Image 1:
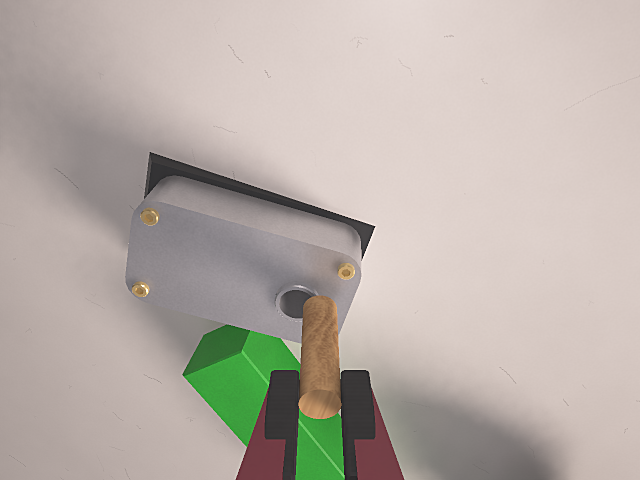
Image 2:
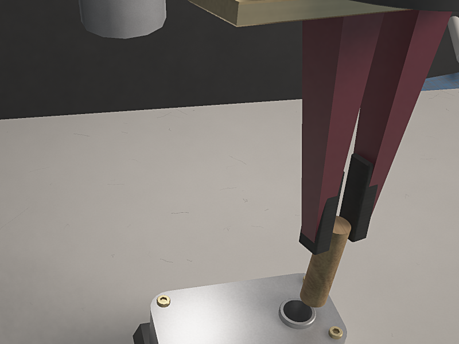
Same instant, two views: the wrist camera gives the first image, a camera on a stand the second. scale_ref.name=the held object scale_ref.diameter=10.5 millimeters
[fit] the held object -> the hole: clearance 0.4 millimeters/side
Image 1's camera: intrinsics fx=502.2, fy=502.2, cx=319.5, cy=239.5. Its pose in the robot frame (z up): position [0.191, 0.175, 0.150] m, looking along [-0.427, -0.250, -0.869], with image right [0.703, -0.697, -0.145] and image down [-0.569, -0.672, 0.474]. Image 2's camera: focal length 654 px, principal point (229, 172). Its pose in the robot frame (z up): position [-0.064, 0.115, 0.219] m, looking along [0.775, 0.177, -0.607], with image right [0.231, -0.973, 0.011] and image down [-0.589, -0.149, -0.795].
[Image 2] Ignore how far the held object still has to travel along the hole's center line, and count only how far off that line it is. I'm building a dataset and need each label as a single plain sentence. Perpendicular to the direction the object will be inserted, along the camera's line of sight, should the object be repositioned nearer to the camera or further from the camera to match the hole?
It should be repositioned nearer to the camera.
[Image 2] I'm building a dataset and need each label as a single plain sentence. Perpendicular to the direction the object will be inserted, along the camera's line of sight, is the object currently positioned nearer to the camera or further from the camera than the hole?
It is positioned further from the camera.
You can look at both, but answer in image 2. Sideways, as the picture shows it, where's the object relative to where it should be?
Too far right
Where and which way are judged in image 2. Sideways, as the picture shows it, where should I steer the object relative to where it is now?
Further left
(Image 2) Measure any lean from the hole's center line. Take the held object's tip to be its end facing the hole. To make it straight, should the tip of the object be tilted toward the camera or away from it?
The tip should be tilted 2° away from the camera.
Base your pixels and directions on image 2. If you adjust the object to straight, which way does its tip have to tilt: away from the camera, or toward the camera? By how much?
Away from the camera, 2 degrees
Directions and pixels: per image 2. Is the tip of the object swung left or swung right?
It's swung left.
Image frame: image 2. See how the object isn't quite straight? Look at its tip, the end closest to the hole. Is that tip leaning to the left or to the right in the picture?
Left
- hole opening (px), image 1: (296, 304)
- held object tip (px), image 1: (320, 309)
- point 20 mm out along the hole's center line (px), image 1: (289, 347)
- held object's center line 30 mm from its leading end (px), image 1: (320, 382)
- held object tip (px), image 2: (313, 297)
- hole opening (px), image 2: (297, 310)
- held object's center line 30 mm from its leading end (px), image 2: (331, 239)
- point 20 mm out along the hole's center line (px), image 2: (306, 274)
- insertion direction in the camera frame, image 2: [-0.09, 0.80, 0.59]
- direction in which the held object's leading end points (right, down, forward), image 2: [-0.15, 0.81, 0.57]
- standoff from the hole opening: 3.0 mm
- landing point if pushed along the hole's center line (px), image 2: (311, 302)
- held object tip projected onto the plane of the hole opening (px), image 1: (320, 303)
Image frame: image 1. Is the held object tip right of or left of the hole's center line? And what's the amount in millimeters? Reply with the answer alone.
right, 7.4 mm
